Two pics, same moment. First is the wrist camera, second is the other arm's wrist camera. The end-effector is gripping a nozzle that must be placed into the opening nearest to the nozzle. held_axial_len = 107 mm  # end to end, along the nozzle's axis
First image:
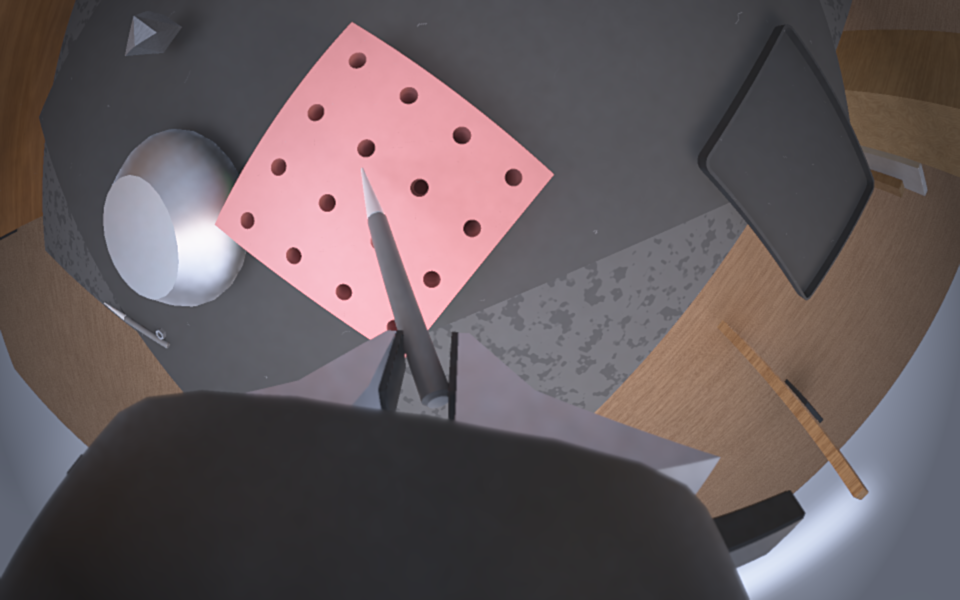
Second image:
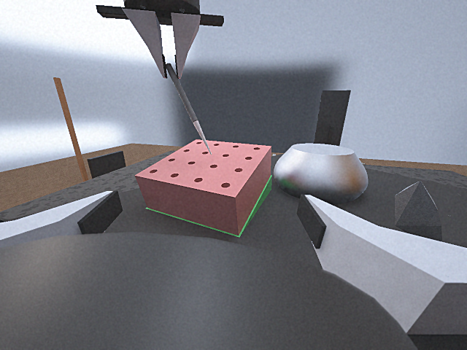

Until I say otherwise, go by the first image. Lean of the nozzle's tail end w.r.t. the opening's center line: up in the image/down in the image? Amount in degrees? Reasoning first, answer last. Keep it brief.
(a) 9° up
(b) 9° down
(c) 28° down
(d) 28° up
Tip at (362, 168)
50 mm back along its center line: (382, 236)
If it were straight, that would be at (330, 162)
The difference has a component of 78.8 px down in the image
At about 3.41 px/mm, that's 78.8 / 3.41 = 23.1 mm
Its tail end leans asin(23.1 / 50) = 28° that way, so its tip points up in the image
Answer: c

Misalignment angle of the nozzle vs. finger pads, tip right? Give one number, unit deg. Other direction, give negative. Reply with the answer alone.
-21

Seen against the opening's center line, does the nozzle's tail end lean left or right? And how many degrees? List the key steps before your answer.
Tip at (362, 168)
50 mm back along its center line: (382, 236)
If it were straight, that would be at (330, 162)
The difference has a component of 43.6 px right
At about 3.34 px/mm, that's 43.6 / 3.34 = 13.1 mm
Its tail end leans asin(13.1 / 50) = 15° that way, so its tip points left
Answer: Right, 15°

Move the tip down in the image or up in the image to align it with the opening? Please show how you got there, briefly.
Tip at (362, 168), opening at (366, 148)
Gap along the axis ≈ 9.9 mm
Pushed straight in, it lands at (366, 169)
Its miss has a component of 21.1 px down in the image
Scale that way ≈ 2.22 px/mm
Offset = 21.1 / 2.22 = 9.5 mm
Answer: Up
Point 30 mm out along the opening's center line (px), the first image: (352, 140)
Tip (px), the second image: (211, 154)
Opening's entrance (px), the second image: (213, 166)
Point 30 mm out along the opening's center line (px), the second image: (209, 140)
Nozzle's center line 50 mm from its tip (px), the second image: (191, 113)
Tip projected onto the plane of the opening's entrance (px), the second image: (212, 162)

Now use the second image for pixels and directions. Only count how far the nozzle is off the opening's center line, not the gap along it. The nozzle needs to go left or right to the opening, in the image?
Right
